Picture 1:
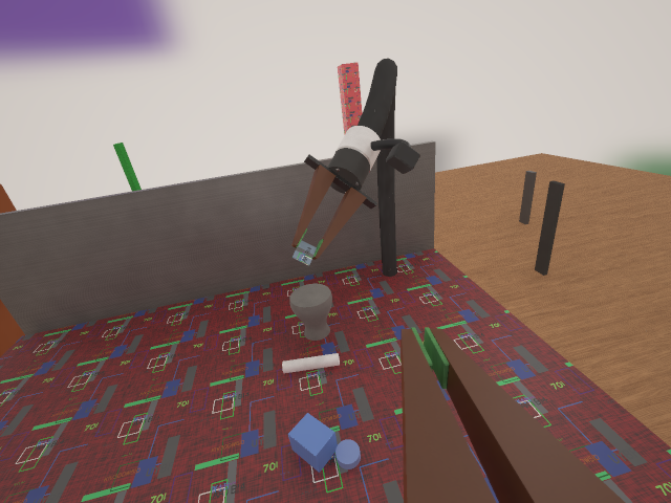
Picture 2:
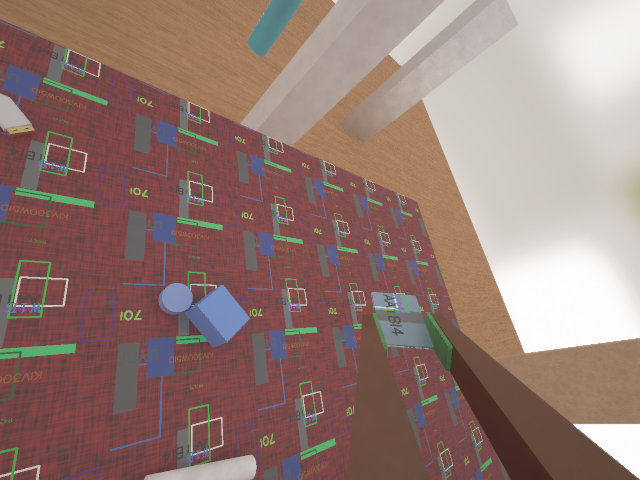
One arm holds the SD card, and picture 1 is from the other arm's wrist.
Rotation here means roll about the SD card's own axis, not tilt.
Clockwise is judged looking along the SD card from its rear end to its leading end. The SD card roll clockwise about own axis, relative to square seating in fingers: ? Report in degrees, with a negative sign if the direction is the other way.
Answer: 8
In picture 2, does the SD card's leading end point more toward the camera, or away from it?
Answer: away
